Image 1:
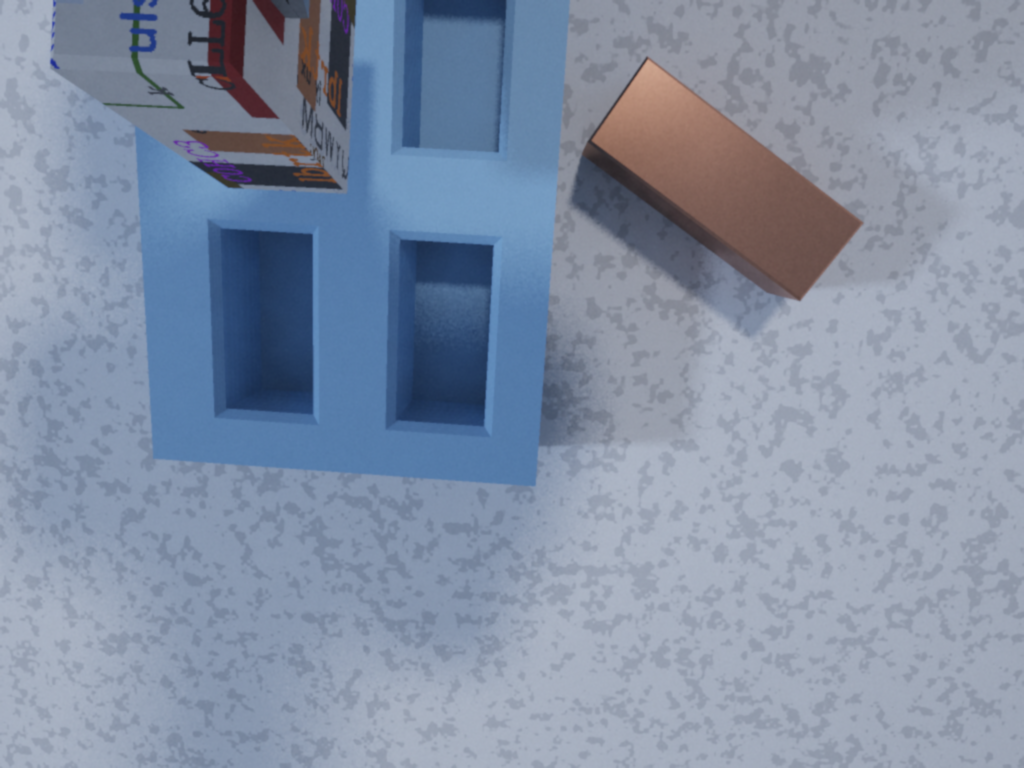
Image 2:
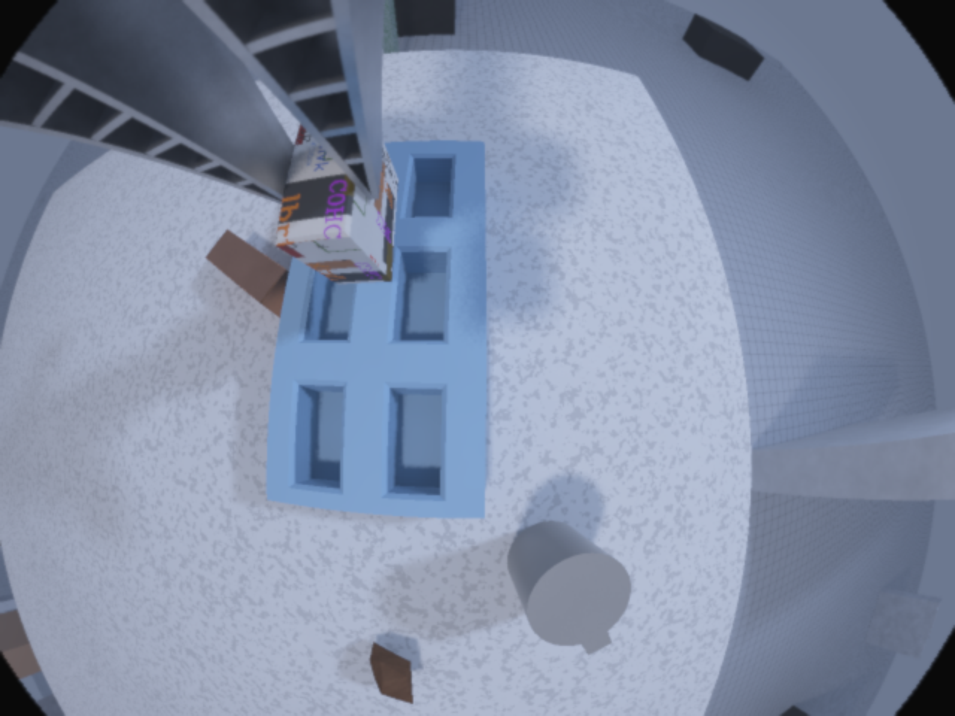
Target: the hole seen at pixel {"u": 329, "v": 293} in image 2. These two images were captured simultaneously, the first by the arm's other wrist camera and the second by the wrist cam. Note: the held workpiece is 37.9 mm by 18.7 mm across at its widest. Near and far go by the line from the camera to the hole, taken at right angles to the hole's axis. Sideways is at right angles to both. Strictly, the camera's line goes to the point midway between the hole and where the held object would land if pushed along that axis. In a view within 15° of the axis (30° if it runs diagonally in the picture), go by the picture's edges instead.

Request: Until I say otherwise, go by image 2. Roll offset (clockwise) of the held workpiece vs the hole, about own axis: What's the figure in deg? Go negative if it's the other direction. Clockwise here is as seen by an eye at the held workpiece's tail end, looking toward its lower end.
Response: -0.9
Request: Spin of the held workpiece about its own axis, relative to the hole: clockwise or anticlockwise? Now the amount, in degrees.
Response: anticlockwise, 0.9 degrees
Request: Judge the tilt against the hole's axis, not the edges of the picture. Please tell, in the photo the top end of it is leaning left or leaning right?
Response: left
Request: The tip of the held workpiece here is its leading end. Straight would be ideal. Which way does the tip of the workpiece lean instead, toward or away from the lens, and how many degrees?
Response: Away from the lens, 9.0°
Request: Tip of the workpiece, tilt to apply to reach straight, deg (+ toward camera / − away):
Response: 9.0°
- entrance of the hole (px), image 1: (453, 42)
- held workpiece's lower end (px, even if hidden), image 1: (295, 73)
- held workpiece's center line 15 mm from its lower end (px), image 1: (259, 23)
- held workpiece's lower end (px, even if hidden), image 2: (368, 230)
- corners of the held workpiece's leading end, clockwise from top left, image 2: (351, 187), (395, 183), (389, 279), (342, 281)
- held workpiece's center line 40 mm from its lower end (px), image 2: (324, 171)
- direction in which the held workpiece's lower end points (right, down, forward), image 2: [0.00, 0.00, 1.00]
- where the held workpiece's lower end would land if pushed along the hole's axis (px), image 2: (382, 265)
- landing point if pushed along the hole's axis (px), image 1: (342, 103)
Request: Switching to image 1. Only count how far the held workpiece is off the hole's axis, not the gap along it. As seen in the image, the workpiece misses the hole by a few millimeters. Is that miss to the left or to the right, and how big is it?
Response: To the left, 21.9 mm
